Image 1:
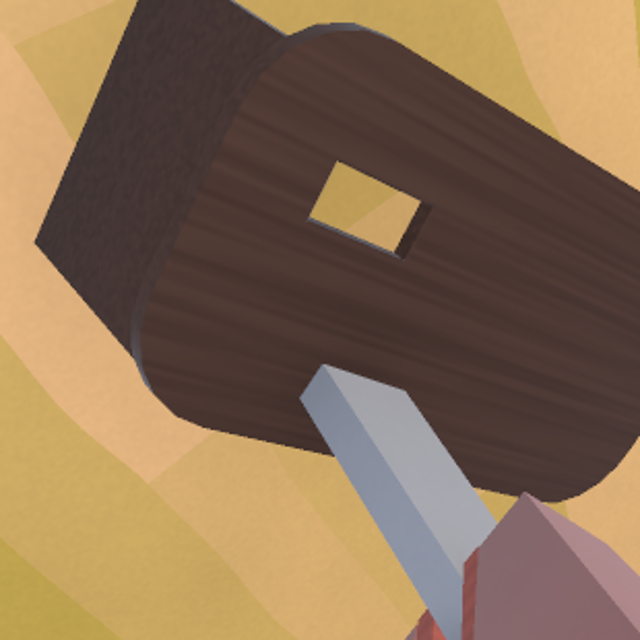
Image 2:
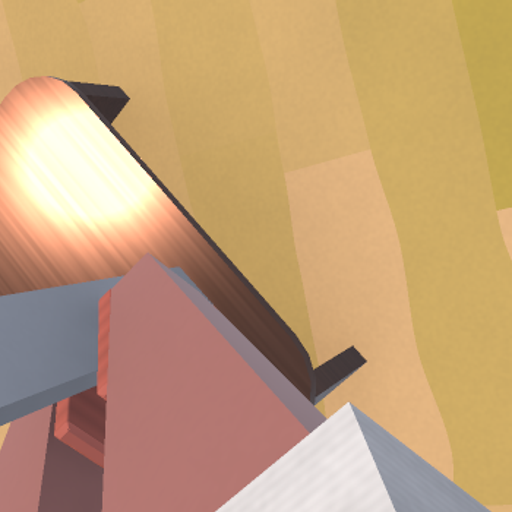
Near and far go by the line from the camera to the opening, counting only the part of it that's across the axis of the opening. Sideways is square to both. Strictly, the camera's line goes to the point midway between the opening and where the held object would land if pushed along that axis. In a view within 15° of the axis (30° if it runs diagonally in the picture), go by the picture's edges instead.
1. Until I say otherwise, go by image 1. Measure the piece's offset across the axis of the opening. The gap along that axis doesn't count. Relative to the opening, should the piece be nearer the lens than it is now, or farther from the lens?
Nearer
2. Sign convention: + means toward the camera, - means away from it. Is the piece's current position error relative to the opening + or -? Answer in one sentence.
The error is -.
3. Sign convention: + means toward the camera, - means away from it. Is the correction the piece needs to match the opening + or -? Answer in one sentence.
The correction is +.
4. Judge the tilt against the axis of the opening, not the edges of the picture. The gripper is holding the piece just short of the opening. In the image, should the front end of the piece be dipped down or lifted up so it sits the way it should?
down
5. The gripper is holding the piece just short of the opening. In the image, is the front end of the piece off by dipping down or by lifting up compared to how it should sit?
up
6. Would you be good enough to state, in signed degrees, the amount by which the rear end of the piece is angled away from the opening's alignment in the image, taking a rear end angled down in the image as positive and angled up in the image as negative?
+9°
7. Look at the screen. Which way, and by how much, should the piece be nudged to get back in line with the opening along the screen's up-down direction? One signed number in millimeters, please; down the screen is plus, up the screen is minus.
-12 mm
